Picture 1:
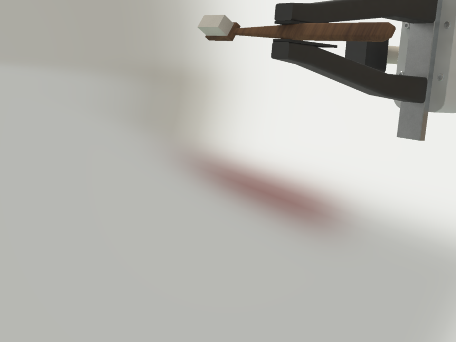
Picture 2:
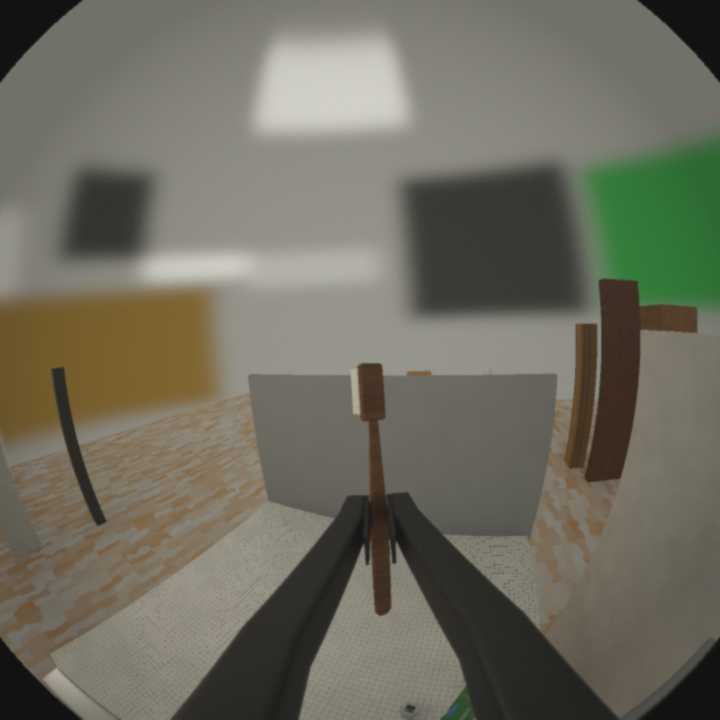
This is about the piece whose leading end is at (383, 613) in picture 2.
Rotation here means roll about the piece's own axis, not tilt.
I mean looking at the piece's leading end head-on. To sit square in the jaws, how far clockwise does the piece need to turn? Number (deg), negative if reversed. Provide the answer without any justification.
-30
